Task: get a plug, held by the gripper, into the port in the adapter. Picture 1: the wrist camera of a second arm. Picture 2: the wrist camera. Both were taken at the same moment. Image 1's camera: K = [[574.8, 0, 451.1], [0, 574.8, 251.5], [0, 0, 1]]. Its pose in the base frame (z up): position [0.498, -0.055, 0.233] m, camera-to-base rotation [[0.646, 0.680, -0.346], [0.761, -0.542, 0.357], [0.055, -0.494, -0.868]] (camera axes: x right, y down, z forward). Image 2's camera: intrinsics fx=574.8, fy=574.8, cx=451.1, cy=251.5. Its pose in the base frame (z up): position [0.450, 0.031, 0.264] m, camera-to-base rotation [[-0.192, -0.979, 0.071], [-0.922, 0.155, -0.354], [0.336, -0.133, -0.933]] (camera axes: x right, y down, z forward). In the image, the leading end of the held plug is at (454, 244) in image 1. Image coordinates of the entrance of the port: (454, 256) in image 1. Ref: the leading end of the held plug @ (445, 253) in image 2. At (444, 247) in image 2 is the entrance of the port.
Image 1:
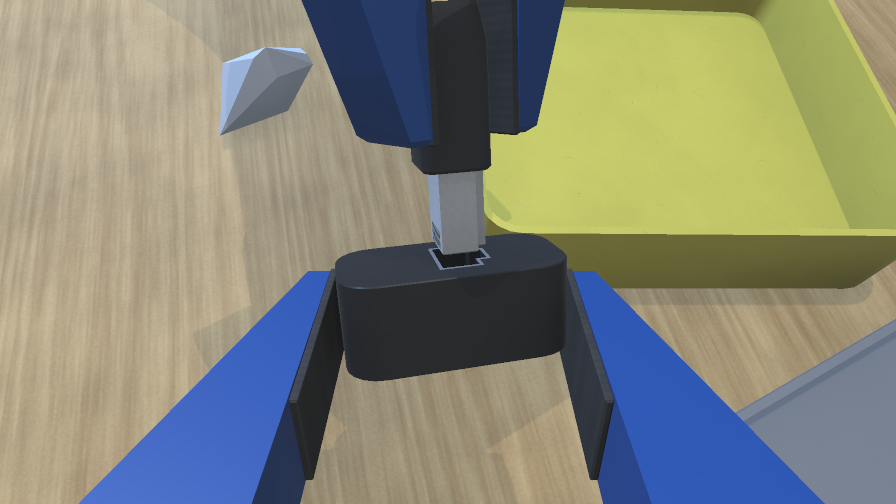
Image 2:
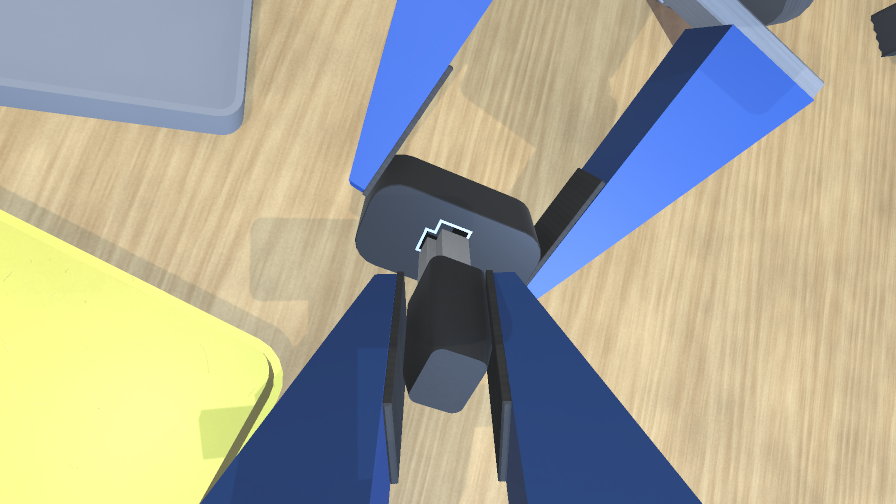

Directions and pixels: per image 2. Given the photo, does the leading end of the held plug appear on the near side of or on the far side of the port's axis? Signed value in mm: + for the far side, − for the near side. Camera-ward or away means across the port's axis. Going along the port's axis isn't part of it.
0.0
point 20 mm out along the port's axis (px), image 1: (449, 151)
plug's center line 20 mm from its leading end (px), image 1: (448, 138)
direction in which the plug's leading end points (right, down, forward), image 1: [0.05, 0.95, 0.31]
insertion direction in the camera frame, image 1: [0.05, 0.95, 0.31]
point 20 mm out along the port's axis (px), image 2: (445, 297)
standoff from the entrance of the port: 2.4 mm
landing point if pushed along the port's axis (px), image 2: (444, 247)
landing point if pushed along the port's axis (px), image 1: (454, 256)
